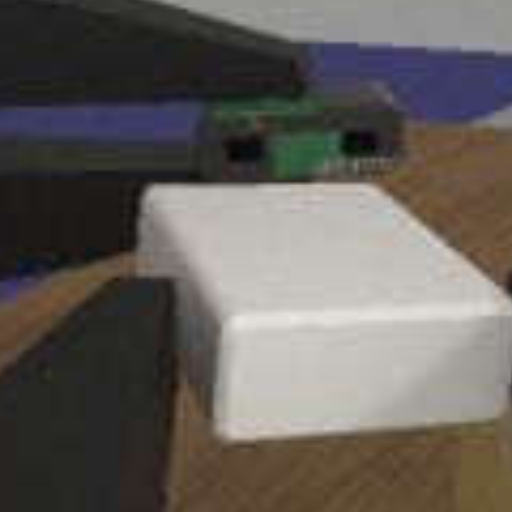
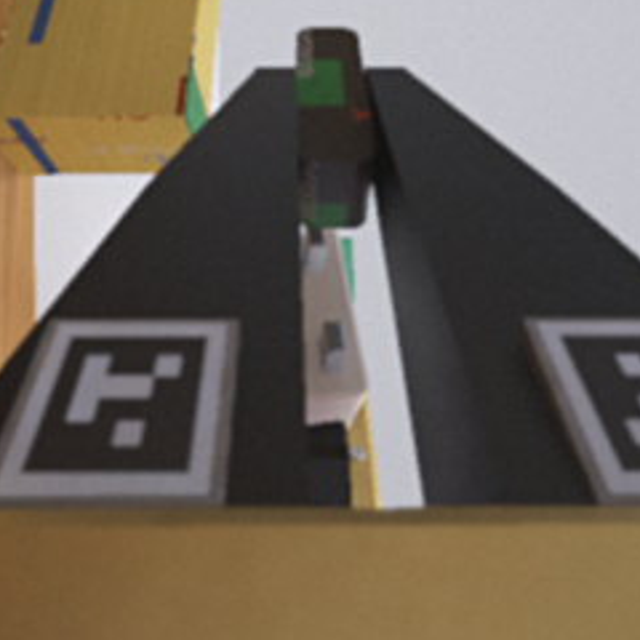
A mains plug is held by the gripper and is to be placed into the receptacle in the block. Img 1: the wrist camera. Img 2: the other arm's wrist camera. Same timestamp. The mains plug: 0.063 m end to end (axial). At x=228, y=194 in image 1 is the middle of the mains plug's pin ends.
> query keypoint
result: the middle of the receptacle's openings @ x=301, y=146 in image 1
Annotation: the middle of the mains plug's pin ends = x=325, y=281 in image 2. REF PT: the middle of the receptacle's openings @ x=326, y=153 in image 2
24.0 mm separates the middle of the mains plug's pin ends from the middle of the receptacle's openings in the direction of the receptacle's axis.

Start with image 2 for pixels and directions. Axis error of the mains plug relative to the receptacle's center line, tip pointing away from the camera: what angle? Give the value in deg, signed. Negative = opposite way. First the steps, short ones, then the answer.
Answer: Tip at x=325, y=281
50 mm back along its center line: x=312, y=345
If it were straight, that would be at x=319, y=396
The difference has a component of 47.1 px further from the camera
At about 3.79 px/mm, that's 47.1 / 3.79 = 12.4 mm
Its rear end leans asin(12.4 / 50) = 14° that way, so its tip points nearer to the camera
Final answer: -14
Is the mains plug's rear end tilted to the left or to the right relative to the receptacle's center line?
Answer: left
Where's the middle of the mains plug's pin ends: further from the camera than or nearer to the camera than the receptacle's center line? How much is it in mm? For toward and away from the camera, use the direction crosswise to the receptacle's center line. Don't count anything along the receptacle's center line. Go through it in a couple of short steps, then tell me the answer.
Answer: Image 2: tip at x=325, y=281, receptacle at x=326, y=153
Image 1: tip at x=228, y=194, receptacle at x=301, y=146
Let g be the gap along the axis, d the offset away from image 2's camera, and s the offset to the right in image 2
s ≈ 1.1 mm
In image 2 it looks 27.1 mm out along the axis: 0.69 g - 0.72 d = 27.1
In image 1 it looks -14.2 mm across the axis (right is positive): 0.99 d + 0.16 s = -14.2
Solving: g = 24.1 mm, d = -14.5 mm
Final answer: 14.5 mm nearer
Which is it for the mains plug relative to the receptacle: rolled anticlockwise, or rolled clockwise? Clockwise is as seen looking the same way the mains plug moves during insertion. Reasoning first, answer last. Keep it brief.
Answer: Across its tip, its midline runs from x=315, y=283 to x=334, y=280
Matched to the receptacle, that would run from x=315, y=281 to x=334, y=281
So it's rolled about 9° clockwise
Final answer: clockwise
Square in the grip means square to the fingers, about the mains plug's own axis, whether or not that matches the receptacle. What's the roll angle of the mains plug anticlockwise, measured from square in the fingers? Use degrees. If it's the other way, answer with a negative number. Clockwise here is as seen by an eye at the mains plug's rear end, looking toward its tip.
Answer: -7
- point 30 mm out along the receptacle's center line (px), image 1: x=317, y=200
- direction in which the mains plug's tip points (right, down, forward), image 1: [-0.30, -0.33, 0.90]
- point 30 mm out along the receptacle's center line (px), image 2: x=322, y=241
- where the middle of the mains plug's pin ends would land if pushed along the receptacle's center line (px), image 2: x=328, y=208
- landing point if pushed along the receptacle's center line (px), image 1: x=225, y=152
